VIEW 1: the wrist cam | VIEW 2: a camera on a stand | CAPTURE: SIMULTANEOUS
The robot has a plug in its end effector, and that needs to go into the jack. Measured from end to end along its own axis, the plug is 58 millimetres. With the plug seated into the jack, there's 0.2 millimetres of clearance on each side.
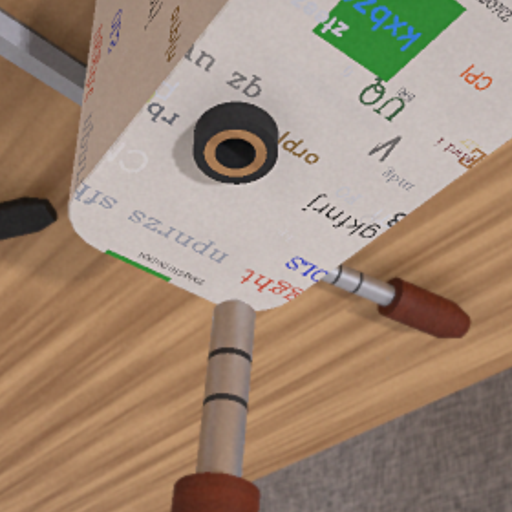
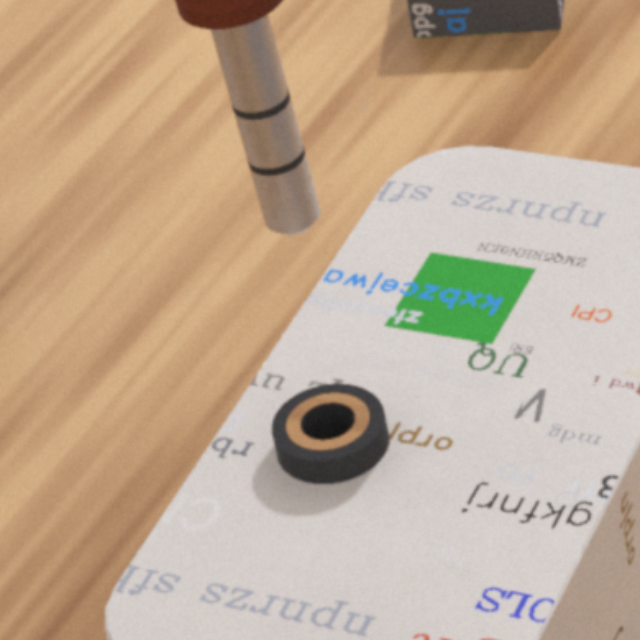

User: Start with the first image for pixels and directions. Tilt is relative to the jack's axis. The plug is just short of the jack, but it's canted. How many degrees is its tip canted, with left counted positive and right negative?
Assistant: -3°
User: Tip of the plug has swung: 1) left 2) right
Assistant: 2
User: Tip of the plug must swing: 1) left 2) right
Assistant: 1
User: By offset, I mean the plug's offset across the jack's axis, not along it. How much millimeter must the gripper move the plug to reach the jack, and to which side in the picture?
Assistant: 1.1 mm to the left
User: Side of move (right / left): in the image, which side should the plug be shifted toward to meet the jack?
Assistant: Left
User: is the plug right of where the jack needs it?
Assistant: yes
